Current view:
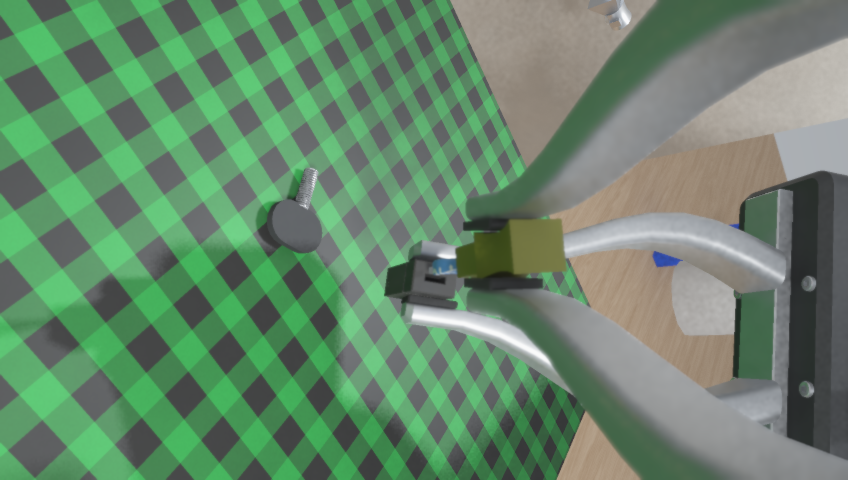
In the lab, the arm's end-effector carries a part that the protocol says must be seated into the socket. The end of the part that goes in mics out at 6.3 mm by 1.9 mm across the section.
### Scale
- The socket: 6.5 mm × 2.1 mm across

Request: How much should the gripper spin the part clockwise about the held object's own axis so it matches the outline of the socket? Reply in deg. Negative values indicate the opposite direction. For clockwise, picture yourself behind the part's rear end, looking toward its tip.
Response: 12
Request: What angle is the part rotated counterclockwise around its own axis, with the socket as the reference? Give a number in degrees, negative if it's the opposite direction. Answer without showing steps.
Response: 12
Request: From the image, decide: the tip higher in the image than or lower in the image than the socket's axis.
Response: higher
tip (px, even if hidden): [437, 270]
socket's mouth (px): [435, 278]
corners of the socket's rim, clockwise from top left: [425, 273], [446, 277], [445, 284], [424, 280]
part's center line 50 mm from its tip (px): [519, 250]
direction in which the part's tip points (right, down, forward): [-0.35, 0.13, 0.93]
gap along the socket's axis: 2.2 mm
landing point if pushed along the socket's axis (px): [435, 271]
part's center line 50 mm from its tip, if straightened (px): [519, 250]
